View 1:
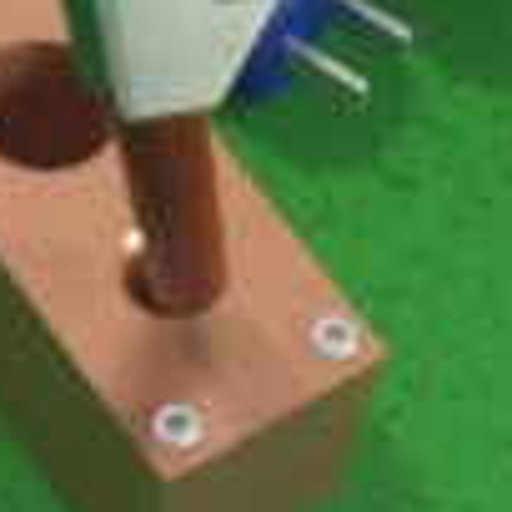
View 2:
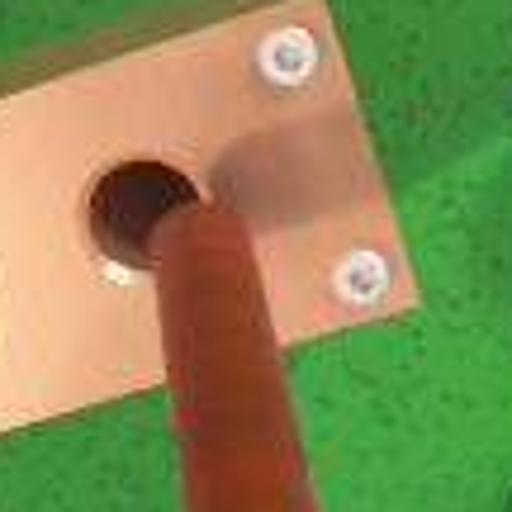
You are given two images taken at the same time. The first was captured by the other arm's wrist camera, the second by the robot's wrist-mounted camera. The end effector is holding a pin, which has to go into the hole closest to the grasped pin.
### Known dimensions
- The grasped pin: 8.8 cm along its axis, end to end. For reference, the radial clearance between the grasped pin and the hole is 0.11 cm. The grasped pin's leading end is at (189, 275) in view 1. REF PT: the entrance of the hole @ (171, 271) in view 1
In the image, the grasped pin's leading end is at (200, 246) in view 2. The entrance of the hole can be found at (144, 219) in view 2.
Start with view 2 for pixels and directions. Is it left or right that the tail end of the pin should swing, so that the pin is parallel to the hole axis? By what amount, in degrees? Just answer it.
9.1° left
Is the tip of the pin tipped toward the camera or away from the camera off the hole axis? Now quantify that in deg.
12.2° toward
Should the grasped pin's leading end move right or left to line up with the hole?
Left
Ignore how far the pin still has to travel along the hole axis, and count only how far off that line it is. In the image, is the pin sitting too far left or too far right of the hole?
Right
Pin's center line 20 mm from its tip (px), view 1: (176, 210)
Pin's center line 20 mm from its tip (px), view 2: (221, 357)
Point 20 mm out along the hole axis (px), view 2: (131, 279)
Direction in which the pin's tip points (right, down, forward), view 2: [-0.03, -0.62, 0.79]
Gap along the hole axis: 9 mm
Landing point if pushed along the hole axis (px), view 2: (202, 222)
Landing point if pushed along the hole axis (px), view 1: (181, 310)
